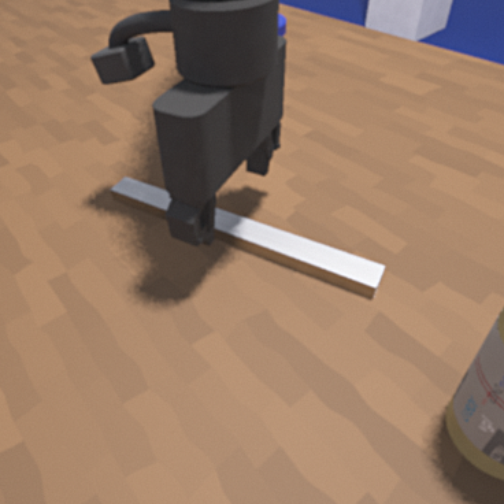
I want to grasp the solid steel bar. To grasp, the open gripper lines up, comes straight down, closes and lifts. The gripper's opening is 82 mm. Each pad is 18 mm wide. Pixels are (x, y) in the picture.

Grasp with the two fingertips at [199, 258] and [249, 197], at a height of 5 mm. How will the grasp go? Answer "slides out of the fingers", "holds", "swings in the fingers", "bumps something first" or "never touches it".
holds
